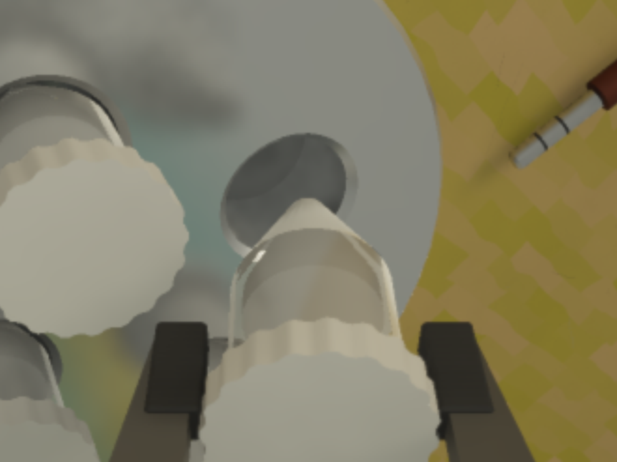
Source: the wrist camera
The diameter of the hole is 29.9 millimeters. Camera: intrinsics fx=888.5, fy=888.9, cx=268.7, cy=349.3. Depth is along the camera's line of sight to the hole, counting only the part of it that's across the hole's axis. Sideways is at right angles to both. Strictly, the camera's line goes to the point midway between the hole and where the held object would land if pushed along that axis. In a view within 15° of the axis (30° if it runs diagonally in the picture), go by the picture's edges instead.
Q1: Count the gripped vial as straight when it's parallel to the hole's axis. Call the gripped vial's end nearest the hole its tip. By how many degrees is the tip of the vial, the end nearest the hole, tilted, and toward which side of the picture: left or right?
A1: 18° to the right
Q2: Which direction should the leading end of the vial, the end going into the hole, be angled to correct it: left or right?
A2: left
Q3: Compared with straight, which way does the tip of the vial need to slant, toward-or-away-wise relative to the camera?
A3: Toward the camera
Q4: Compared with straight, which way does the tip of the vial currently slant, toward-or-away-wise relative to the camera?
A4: Away from the camera
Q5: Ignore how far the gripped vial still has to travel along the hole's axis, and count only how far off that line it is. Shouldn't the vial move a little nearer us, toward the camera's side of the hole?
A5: No
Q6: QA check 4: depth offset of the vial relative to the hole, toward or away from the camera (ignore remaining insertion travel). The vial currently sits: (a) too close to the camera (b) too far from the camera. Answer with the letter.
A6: a
